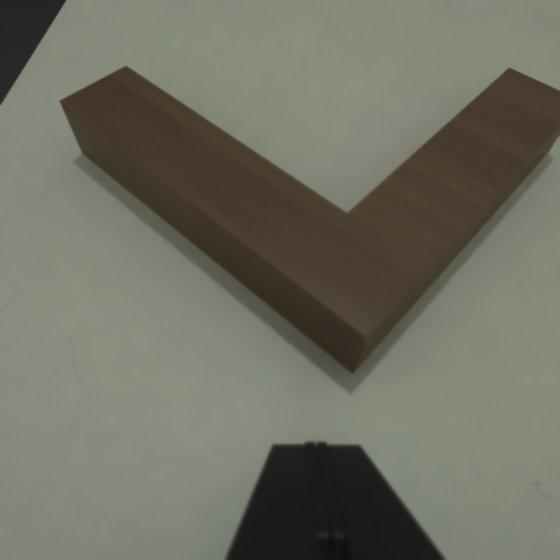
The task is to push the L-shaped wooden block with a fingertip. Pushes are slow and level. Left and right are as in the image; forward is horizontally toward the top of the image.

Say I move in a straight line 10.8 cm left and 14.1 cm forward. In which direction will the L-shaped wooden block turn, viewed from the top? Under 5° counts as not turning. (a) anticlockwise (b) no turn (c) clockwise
b

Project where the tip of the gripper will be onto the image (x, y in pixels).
(20, 74)

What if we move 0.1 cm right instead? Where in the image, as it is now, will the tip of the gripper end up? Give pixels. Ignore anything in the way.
(320, 458)

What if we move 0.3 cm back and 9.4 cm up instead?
(451, 139)

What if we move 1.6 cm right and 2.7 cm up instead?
(417, 425)

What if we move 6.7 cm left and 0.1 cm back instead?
(15, 463)

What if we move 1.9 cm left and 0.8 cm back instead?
(229, 494)
